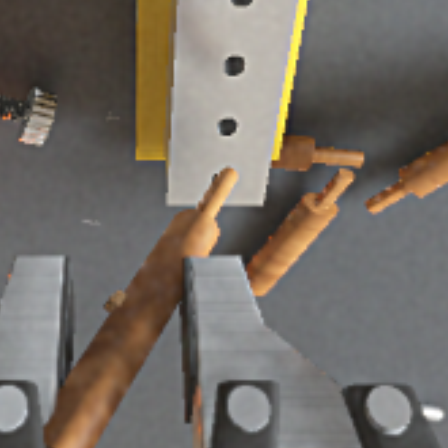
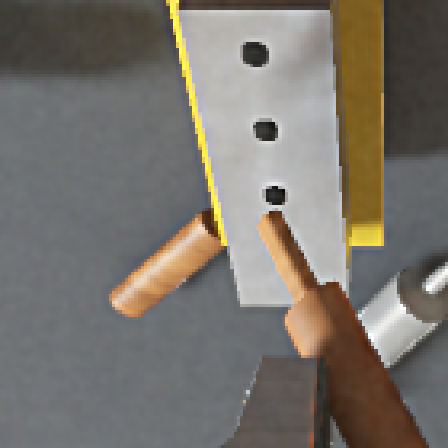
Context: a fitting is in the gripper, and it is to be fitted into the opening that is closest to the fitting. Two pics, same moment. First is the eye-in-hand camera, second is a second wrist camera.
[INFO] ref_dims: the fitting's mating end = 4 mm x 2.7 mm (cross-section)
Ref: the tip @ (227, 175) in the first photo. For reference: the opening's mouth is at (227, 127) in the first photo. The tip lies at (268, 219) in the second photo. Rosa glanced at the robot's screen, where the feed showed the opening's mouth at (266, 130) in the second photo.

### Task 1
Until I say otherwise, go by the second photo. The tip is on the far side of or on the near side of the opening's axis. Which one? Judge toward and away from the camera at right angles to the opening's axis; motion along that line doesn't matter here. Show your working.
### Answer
The second photo: tip at (268, 219), opening at (266, 130)
The first photo: tip at (227, 175), opening at (227, 127)
Let g be the gap along the axis, d the offset away from the second photo's camera, and s the offset to the right in the second photo
s ≈ 1.6 mm
In the second photo it looks 11.0 mm out along the axis: 0.77 g + 0.64 d - 0.01 s = 11.0
In the first photo it looks 7.4 mm out along the axis: 0.76 g - 0.62 d - 0.2 s = 7.4
Solving: g = 12.2 mm, d = 2.5 mm
Answer: far side
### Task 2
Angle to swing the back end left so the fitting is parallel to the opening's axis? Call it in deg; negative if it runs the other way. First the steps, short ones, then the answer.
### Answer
Tip at (268, 219)
20 mm back along its center line: (341, 358)
If it were straight, that would be at (252, 370)
The difference has a component of 88.0 px right
At about 8.92 px/mm, that's 88.0 / 8.92 = 9.9 mm
Its back end leans asin(9.9 / 20) = 30° that way, so its tip points left
Answer: +30
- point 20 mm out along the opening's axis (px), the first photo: (239, 228)
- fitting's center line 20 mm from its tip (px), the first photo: (170, 266)
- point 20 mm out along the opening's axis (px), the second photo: (250, 261)
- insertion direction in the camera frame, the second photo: [0.00, -0.71, 0.70]
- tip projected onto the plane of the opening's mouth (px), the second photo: (277, 143)
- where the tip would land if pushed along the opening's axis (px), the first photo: (221, 116)
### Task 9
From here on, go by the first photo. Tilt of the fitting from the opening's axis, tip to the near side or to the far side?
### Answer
far side
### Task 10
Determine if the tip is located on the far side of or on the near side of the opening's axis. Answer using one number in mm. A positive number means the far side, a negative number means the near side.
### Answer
-2.8
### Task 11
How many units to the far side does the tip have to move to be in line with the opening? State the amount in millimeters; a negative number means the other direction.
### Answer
+2.8
